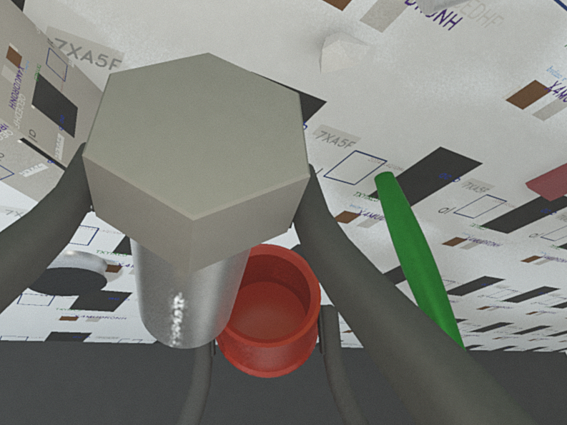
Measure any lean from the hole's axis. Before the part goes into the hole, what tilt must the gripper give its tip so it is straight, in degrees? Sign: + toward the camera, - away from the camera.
+2°

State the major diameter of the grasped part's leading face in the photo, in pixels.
93 px

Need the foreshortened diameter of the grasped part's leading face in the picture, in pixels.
88 px

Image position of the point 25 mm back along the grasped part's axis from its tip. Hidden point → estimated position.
(189, 264)

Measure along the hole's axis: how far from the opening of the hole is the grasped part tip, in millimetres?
5.8 mm

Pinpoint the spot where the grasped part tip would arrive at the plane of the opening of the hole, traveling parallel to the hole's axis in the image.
(188, 308)

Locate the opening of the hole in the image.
(264, 291)

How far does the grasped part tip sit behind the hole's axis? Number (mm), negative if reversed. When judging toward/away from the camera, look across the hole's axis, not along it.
-0.6

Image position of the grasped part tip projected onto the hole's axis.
(264, 283)

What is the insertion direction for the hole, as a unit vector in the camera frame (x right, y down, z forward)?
[0.09, 0.64, 0.76]

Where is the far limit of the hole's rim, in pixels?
(254, 252)

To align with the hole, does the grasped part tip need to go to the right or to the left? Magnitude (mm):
right, 26.4 mm

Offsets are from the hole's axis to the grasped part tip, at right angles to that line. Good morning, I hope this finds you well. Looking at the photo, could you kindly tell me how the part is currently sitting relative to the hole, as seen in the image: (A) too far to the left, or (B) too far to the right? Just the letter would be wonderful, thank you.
A

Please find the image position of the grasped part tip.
(185, 300)

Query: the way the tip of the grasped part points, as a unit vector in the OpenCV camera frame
[-0.11, 0.63, 0.77]

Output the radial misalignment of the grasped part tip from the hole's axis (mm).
26.4 mm
